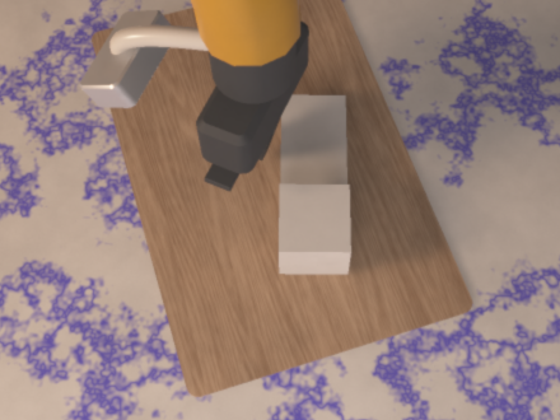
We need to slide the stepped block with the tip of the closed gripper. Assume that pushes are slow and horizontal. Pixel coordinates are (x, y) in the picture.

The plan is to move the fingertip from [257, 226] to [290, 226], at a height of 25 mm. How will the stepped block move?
It slides, and turns counterclockwise by about 10° (seen from above).

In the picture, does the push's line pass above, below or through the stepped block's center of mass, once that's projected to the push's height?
Below it

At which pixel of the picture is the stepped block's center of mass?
[313, 195]

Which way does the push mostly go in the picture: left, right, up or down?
right
